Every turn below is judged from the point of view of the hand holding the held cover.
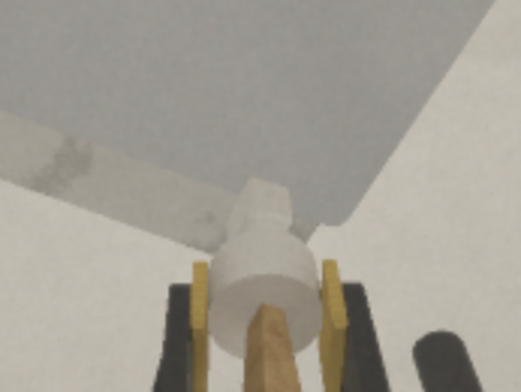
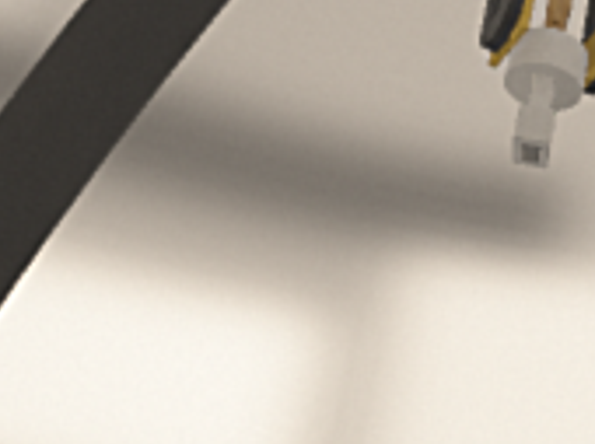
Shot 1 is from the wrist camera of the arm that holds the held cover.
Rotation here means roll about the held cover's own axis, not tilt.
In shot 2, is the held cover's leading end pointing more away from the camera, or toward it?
Toward
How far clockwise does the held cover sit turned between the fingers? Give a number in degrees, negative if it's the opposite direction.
23
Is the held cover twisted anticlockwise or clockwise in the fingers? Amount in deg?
23 degrees clockwise
